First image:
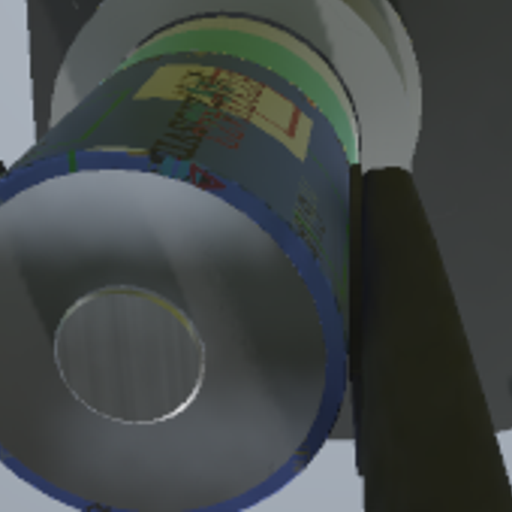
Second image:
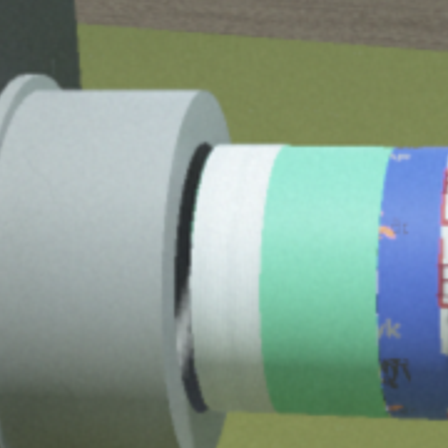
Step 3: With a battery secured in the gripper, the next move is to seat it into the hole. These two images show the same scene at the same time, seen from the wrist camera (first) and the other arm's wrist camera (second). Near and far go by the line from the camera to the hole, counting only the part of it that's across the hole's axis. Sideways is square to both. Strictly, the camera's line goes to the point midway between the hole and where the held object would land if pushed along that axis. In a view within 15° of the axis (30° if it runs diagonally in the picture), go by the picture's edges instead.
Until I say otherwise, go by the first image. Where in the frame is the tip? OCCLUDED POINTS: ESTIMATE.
(227, 145)
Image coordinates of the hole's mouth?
(228, 141)
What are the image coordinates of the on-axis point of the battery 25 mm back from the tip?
(198, 207)
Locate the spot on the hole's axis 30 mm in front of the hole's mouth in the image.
(192, 219)
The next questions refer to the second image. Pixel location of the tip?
(216, 277)
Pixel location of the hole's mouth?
(204, 276)
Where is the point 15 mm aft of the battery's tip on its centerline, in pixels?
(334, 280)
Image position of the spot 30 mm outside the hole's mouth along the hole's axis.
(442, 281)
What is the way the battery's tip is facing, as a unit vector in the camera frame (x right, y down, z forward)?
[-0.97, 0.01, 0.23]
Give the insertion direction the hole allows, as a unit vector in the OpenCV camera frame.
[-0.97, 0.02, 0.23]
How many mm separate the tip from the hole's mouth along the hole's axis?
1.5 mm
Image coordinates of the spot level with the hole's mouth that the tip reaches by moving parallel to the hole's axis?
(204, 276)
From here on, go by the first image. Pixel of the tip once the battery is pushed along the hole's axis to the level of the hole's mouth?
(229, 142)
